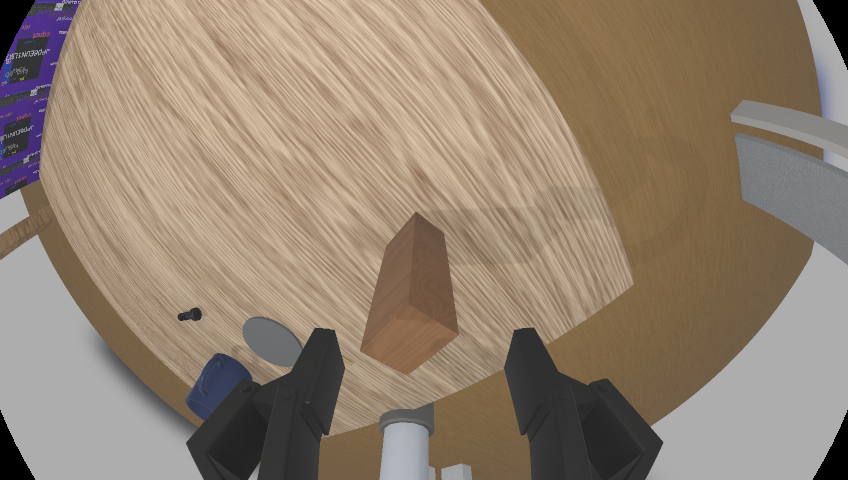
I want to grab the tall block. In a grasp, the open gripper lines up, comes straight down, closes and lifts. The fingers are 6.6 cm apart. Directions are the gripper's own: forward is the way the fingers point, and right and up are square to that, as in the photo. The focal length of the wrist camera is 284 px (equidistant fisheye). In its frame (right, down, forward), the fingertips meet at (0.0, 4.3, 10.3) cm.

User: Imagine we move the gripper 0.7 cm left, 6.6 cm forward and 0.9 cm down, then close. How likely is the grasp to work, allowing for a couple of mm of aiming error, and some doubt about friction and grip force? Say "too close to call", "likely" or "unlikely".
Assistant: too close to call
